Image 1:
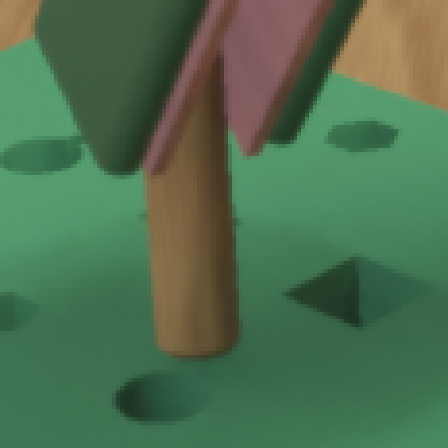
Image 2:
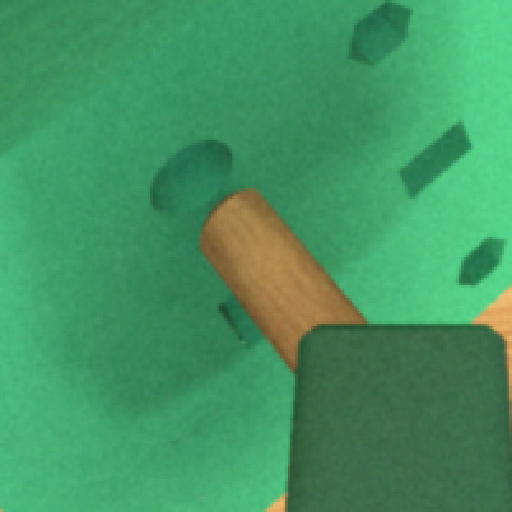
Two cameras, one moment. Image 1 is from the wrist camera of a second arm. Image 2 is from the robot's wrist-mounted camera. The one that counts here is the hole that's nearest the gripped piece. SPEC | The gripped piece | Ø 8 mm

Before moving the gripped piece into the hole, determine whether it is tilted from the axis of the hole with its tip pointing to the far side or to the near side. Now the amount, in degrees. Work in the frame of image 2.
7° to the near side

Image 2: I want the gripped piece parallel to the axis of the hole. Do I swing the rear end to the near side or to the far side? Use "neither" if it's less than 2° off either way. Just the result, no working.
Near side

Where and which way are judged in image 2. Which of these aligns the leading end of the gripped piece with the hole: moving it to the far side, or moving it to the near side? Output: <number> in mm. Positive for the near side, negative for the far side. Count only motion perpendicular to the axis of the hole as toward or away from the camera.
+5.7

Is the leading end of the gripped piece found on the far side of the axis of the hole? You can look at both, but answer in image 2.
Yes

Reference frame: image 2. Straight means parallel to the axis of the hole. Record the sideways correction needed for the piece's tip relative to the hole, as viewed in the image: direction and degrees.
Right, 8°

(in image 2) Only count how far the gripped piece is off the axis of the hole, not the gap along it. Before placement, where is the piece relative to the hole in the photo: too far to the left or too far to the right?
It's too far to the right.

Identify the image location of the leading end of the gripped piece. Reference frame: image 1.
[200, 350]

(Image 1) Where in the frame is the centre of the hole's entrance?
[163, 396]

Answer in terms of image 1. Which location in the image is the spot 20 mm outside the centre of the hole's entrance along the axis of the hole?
[145, 202]

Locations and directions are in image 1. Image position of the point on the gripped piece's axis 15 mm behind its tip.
[188, 194]

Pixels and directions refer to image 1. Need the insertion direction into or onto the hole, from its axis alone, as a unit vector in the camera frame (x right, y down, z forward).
[0.06, 0.85, 0.53]

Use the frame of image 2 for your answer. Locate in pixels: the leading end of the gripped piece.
[225, 215]

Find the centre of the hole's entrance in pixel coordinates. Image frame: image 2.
[191, 177]

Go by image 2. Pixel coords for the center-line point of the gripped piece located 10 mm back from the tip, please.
[281, 285]

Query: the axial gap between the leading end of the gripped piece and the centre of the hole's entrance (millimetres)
2.1

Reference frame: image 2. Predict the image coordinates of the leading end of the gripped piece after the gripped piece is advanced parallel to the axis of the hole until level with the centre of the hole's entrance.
[217, 200]

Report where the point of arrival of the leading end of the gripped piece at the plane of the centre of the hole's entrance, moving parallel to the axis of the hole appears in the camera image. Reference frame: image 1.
[201, 369]

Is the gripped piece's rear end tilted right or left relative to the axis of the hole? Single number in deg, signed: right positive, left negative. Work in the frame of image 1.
+1
